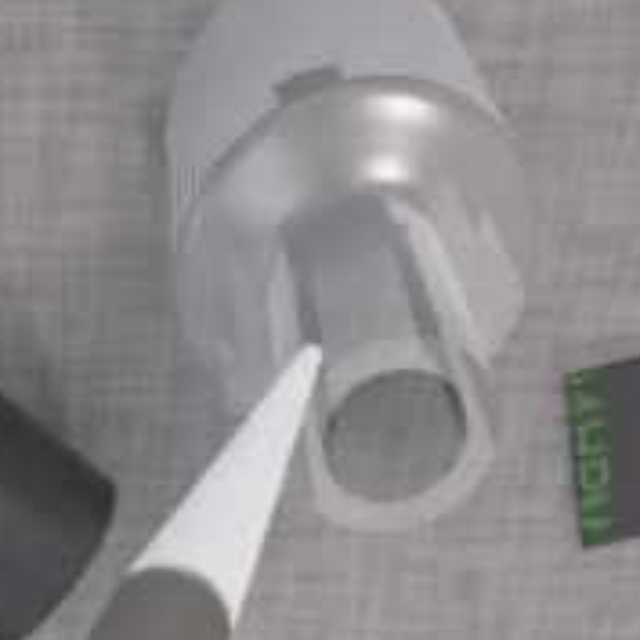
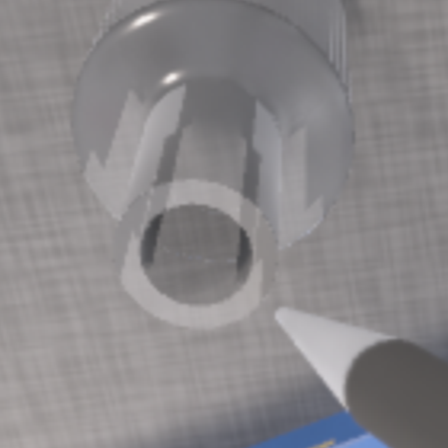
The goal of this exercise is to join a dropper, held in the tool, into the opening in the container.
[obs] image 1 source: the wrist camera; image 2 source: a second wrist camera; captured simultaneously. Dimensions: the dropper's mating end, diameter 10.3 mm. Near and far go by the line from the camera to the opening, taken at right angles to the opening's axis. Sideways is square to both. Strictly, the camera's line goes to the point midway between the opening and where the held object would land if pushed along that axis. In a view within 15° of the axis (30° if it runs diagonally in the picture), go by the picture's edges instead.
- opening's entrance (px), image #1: [394, 437]
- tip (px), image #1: [311, 354]
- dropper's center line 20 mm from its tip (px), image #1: [248, 473]
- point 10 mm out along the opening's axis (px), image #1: [405, 481]
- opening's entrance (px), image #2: [196, 255]
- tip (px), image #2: [283, 314]
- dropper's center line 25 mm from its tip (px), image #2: [343, 355]
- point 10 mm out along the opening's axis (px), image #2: [191, 287]
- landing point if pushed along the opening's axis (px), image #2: [283, 310]
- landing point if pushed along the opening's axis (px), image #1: [310, 348]

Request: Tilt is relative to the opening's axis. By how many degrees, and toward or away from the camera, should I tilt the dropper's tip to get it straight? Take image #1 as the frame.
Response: 3.7 degrees, away from the camera.

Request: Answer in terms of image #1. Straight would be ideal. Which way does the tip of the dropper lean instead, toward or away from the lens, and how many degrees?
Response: Toward the lens, 3.7°

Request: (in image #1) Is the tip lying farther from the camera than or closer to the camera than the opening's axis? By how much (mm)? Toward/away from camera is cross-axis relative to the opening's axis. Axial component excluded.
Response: 11.5 mm closer

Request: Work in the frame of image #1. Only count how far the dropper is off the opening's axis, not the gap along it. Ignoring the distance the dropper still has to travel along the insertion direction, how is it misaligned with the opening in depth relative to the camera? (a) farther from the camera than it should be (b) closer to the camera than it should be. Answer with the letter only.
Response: b

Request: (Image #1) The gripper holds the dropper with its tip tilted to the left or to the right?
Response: The tip is tilted to the right.

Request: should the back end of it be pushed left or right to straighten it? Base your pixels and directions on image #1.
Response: right
